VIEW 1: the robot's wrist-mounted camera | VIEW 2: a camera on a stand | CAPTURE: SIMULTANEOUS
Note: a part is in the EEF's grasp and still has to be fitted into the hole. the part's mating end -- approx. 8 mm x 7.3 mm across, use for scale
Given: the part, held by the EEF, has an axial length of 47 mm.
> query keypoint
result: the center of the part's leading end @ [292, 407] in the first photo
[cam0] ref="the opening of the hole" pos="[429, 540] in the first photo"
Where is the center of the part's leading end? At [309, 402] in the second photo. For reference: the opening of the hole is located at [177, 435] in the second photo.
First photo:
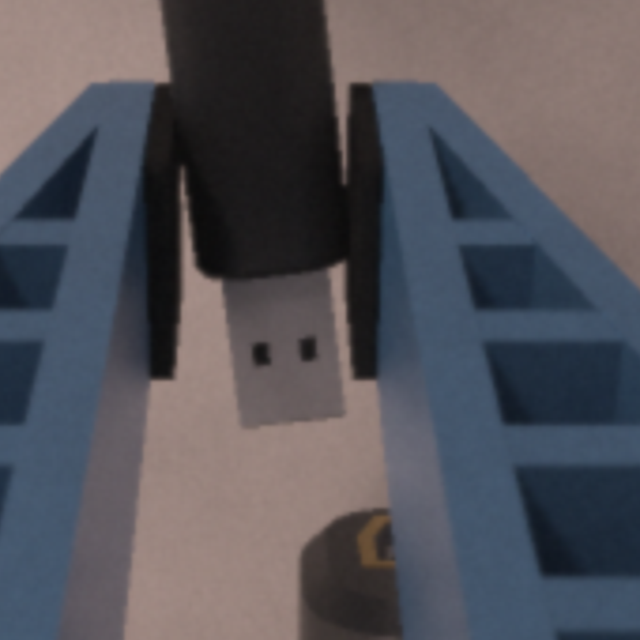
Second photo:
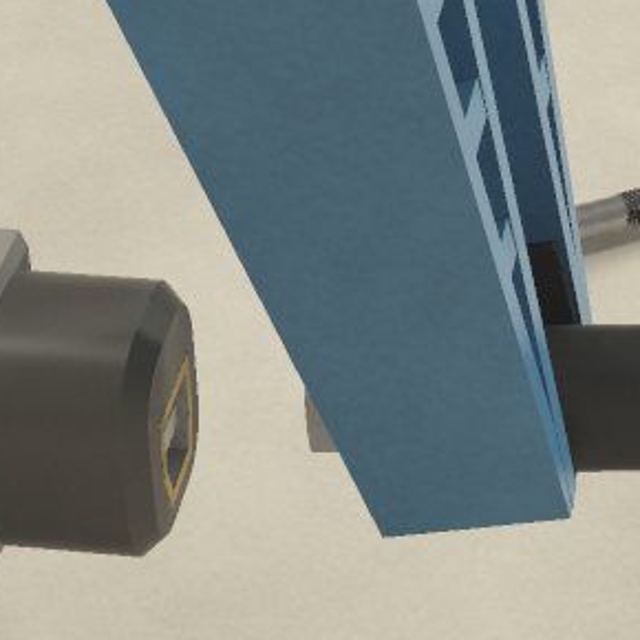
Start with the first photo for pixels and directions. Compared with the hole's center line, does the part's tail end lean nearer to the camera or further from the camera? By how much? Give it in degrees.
Nearer, 2°

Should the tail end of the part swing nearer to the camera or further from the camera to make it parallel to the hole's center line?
Further

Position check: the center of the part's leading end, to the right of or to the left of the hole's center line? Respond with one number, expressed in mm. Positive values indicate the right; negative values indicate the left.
-11

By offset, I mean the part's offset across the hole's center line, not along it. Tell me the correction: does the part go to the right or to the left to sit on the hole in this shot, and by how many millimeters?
To the right, 11 millimeters

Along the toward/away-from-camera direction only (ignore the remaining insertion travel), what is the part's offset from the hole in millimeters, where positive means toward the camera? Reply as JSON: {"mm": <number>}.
{"mm": -2}

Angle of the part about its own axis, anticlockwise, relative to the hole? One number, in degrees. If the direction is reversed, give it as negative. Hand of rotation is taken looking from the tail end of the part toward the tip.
-1

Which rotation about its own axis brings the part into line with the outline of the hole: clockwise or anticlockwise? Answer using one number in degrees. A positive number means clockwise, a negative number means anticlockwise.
-1

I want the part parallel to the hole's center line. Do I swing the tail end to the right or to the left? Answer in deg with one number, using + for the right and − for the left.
+6

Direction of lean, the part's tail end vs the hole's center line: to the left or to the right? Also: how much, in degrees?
Left, 6°
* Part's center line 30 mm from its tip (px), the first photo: [245, 22]
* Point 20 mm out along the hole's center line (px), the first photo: [433, 287]
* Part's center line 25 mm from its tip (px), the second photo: [584, 398]
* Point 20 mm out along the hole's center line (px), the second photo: [403, 453]
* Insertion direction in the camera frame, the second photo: [-0.99, -0.08, 0.14]
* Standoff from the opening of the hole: 10 mm
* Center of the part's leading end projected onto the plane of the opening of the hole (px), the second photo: [205, 394]
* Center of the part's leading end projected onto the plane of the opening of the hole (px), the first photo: [292, 526]
